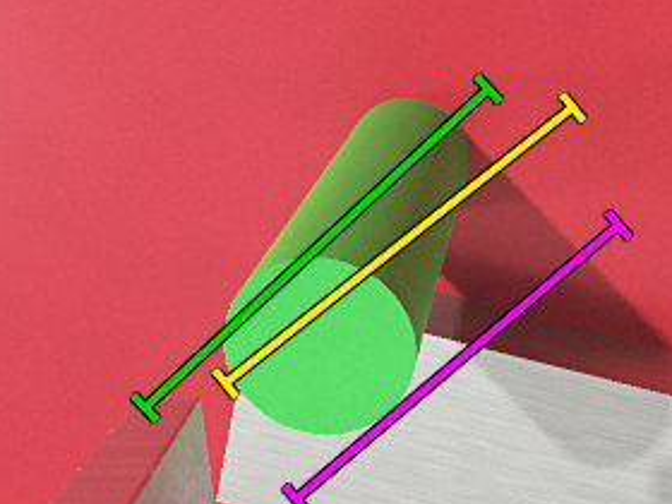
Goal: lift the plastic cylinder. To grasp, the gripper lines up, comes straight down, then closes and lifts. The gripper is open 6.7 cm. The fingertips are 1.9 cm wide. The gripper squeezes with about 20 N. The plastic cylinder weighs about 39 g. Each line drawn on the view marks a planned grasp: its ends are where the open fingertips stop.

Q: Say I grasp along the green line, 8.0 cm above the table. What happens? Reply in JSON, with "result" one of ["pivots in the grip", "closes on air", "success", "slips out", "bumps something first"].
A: {"result": "success"}
